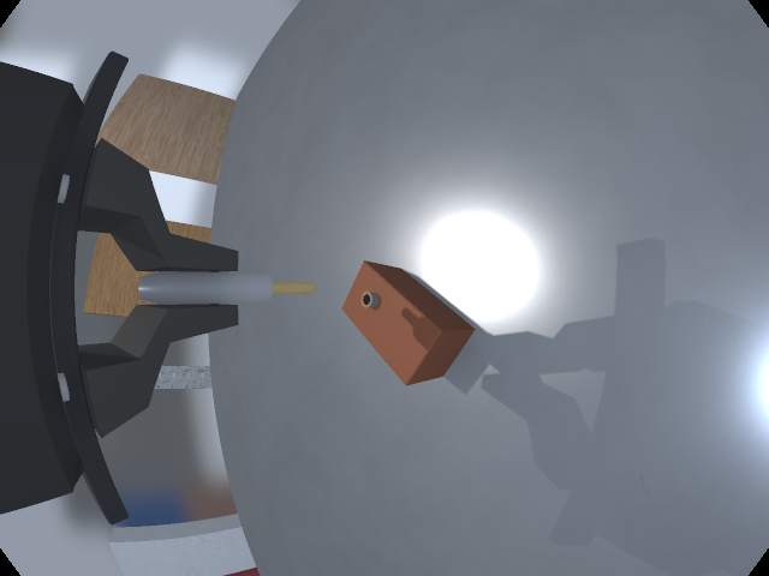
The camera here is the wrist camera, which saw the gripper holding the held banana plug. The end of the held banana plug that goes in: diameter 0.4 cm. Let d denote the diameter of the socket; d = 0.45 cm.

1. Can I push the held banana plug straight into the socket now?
Not yet. Tilt the held banana plug's back end 5° toward the top of the picture, pivoting on its tip. Move the held banana plug 2.4 mm toward the bottom of the picture and 3.2 mm further from the camera. Then push it straight in.
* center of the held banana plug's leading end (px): (314, 288)
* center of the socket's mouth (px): (366, 299)
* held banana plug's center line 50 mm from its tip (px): (167, 288)
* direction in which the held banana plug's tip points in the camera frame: [0.71, 0.00, 0.70]
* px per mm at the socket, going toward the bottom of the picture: 2.4
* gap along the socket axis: 27.8 mm
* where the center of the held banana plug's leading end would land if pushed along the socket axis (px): (372, 294)
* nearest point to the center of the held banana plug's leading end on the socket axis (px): (309, 294)
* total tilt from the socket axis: 5°
